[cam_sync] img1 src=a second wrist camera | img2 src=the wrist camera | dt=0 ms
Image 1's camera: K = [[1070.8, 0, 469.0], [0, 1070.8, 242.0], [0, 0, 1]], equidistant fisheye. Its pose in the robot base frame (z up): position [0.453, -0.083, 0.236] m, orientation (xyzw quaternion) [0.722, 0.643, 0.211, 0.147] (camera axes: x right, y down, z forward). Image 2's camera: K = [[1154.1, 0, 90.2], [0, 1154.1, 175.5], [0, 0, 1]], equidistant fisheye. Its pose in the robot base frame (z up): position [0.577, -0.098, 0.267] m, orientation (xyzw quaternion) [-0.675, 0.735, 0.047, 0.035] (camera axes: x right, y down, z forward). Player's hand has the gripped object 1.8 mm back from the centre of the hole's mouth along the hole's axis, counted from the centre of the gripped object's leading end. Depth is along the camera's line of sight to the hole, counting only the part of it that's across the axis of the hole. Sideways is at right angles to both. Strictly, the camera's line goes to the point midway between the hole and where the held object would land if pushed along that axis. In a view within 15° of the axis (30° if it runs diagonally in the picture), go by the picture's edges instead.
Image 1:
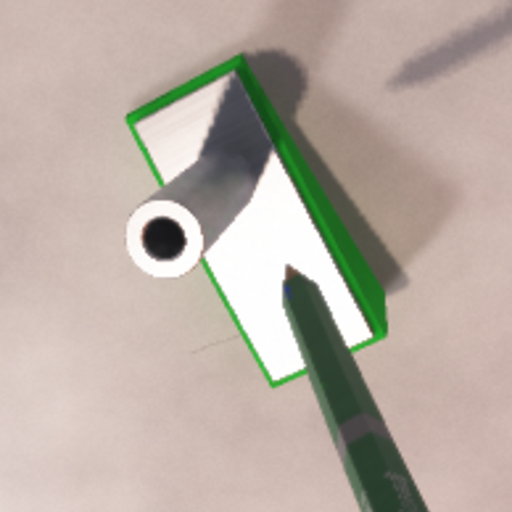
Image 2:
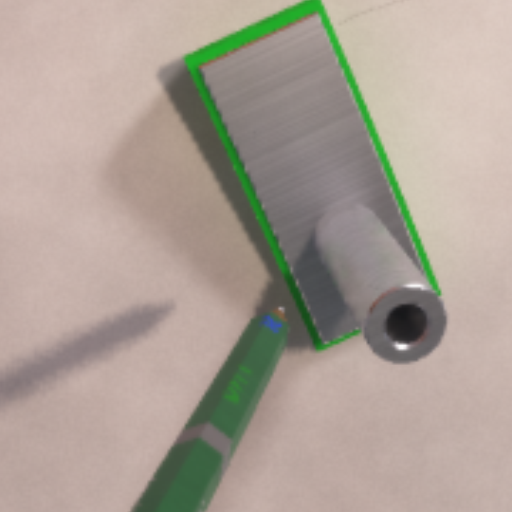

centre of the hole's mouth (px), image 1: (163, 239)
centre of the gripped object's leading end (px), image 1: (287, 264)
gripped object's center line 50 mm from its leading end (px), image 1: (340, 390)
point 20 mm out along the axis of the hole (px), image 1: (131, 270)
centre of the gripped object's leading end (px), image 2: (281, 309)
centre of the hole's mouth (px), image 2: (407, 325)
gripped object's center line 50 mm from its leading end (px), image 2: (225, 410)
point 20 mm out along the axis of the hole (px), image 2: (437, 371)
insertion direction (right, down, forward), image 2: [0.00, -0.26, 0.97]
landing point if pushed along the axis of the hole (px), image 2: (279, 305)
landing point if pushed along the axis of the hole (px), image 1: (289, 261)
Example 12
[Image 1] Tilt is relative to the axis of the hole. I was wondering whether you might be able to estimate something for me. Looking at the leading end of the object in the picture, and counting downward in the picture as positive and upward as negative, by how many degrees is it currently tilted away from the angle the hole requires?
-5°
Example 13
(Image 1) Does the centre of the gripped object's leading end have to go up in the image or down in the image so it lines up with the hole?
up
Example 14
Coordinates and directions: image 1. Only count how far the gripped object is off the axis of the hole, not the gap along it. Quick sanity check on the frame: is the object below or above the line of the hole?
Below
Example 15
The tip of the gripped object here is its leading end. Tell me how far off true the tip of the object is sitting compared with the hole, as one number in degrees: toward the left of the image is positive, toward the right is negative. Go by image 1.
18°
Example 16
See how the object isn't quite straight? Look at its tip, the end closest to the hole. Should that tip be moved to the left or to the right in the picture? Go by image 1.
Right
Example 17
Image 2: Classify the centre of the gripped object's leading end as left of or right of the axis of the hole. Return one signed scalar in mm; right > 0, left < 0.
-18
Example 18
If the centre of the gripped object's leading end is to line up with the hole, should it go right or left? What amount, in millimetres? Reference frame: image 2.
right, 18 mm
